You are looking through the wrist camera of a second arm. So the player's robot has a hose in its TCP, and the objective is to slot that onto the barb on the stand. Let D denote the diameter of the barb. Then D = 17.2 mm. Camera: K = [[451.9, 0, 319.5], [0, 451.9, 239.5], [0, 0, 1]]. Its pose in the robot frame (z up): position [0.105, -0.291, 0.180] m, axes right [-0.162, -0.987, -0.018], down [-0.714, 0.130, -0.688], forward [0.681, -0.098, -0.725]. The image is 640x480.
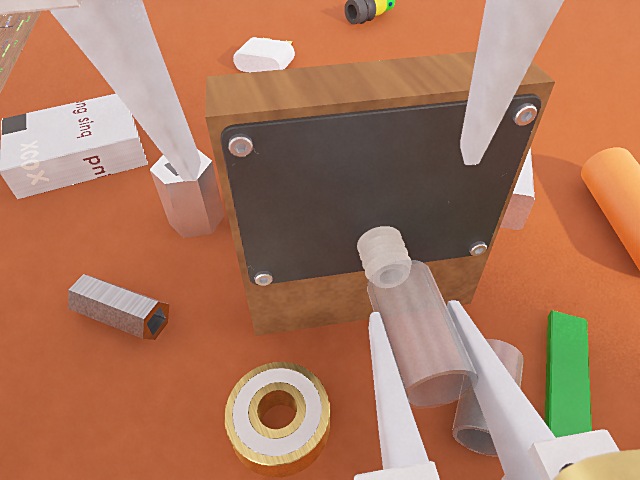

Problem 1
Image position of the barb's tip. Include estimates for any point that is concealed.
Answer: (391, 276)
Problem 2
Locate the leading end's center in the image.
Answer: (398, 281)
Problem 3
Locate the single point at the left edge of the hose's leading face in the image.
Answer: (367, 291)
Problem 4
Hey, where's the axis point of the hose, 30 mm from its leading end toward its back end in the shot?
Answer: (430, 364)
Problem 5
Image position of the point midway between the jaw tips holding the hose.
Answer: (412, 312)
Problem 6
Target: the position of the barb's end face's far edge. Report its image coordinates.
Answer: (394, 286)
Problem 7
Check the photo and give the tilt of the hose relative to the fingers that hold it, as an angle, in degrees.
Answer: 1°
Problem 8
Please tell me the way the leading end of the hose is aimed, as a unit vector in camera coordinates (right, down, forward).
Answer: [-0.17, -0.70, 0.69]
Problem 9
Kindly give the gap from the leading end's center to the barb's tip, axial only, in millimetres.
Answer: 10.0 mm
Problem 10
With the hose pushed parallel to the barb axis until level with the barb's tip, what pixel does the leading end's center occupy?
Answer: (390, 258)
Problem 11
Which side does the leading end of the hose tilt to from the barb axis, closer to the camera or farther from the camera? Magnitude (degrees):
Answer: 0°
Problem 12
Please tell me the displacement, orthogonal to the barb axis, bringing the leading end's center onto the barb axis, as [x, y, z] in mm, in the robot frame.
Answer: [0.0, -1.3, -10.0]
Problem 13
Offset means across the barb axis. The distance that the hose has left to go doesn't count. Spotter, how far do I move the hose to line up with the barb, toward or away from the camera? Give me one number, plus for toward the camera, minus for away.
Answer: -9.9 mm
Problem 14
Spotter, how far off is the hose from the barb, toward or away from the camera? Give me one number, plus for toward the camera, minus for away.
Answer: +9.9 mm
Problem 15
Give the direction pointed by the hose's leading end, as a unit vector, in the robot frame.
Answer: [1.00, 0.01, -0.01]
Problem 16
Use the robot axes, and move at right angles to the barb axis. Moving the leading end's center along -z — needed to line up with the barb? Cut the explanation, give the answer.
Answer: Yes
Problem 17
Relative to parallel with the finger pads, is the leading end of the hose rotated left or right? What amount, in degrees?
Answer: 0°
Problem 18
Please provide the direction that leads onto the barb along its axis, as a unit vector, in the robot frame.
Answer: [1.00, 0.00, 0.00]
